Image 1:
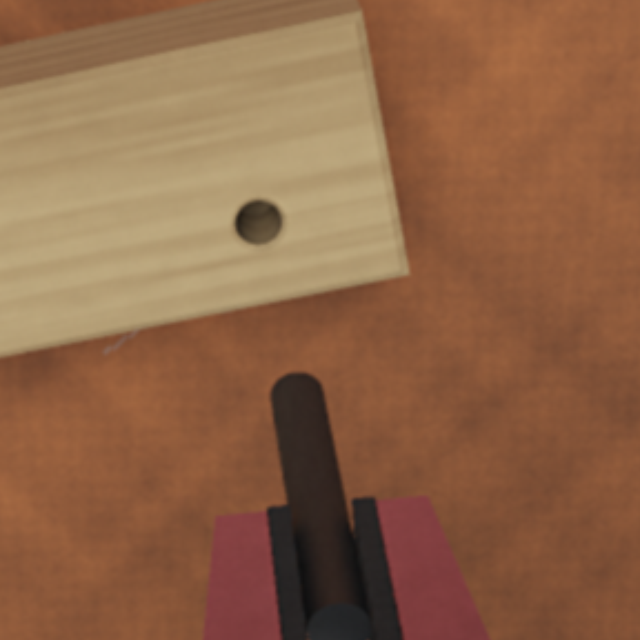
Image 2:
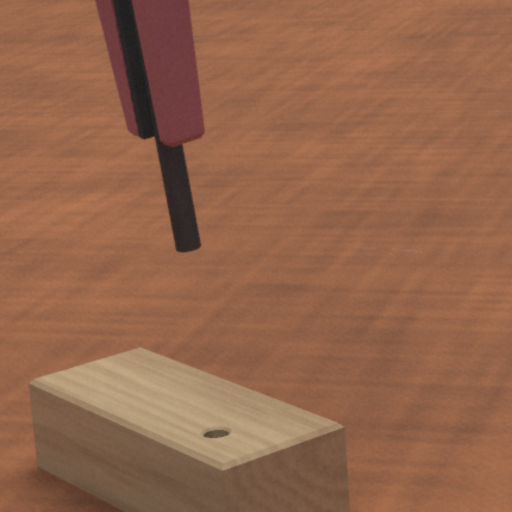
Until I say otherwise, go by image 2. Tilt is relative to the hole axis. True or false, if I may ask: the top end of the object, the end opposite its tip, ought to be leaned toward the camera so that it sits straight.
False

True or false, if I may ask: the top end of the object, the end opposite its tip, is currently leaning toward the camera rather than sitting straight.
True

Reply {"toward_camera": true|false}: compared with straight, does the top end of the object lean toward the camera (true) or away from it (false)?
{"toward_camera": true}

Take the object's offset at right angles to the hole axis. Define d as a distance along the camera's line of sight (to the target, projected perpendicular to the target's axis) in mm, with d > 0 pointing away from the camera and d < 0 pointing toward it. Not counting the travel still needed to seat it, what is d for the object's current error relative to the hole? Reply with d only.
-2

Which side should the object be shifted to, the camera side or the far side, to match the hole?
The far side, 2 mm.

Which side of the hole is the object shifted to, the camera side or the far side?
The camera side, 2 mm.

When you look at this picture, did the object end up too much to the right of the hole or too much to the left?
left

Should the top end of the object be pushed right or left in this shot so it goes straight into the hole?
Right.
